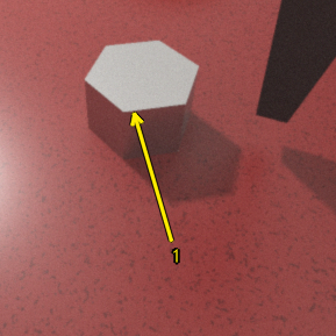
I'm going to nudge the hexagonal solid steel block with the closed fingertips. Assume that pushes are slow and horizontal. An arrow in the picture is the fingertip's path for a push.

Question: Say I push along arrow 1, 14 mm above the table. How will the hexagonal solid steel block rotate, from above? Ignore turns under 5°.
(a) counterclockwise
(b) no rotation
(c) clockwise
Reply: c
